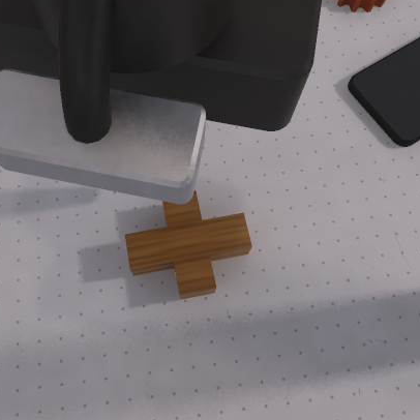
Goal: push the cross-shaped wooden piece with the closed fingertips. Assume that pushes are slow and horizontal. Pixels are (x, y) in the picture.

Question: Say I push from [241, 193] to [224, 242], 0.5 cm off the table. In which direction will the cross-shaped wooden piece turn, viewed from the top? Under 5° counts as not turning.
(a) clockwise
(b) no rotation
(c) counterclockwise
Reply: a
